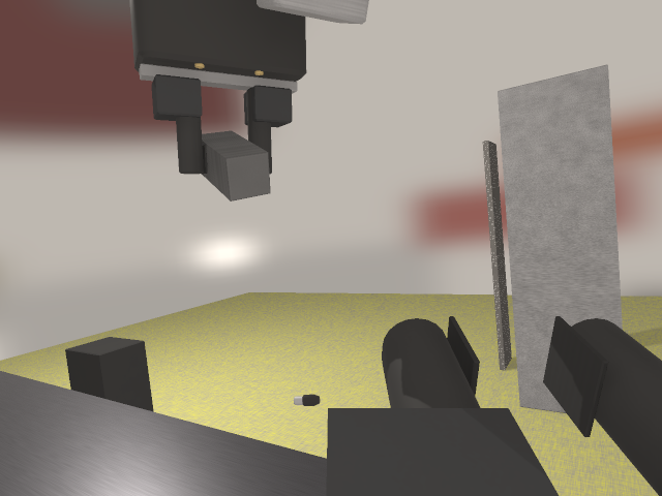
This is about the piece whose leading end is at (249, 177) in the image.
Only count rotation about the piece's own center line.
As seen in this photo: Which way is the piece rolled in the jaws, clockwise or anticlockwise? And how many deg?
8 deg anticlockwise

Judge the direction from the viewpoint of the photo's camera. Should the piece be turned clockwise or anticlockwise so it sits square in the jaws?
Clockwise

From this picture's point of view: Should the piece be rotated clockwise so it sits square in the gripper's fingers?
Yes
